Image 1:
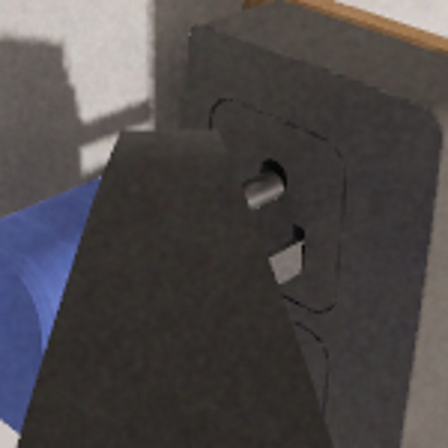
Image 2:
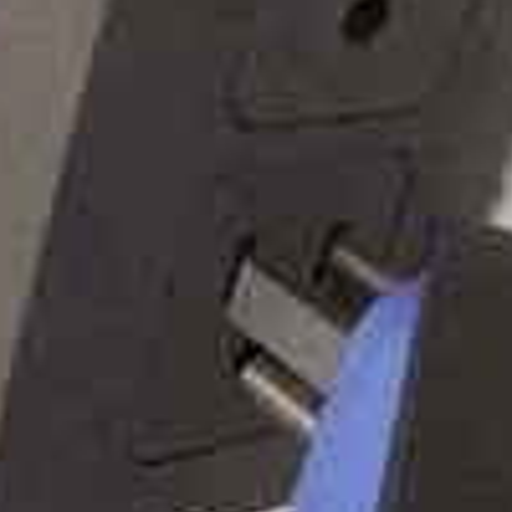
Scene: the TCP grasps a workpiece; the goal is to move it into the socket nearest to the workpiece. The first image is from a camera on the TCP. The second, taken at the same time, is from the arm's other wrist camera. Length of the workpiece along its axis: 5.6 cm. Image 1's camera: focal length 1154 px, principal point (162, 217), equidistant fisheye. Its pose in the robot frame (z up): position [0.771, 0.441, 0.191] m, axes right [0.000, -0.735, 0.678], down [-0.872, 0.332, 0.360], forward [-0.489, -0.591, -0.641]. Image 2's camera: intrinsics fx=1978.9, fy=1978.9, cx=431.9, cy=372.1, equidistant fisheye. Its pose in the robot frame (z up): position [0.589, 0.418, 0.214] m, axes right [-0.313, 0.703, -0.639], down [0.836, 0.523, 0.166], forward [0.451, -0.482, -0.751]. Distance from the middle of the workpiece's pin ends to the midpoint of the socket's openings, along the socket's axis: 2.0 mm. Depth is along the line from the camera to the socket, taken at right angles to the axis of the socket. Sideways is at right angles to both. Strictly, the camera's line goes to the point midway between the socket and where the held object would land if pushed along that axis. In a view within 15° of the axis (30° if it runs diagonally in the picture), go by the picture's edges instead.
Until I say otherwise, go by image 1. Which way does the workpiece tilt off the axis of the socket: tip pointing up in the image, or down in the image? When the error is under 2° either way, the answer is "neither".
neither
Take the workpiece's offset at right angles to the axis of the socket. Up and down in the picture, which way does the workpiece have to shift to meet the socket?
Up
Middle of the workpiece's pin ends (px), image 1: (273, 214)
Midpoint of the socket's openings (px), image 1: (272, 206)
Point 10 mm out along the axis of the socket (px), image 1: (231, 226)
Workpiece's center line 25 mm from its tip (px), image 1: (164, 267)
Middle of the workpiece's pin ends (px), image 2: (270, 320)
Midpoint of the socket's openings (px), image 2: (272, 306)
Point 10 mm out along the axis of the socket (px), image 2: (340, 359)
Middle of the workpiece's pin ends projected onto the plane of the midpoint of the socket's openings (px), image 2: (256, 310)
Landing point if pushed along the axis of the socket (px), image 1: (281, 210)
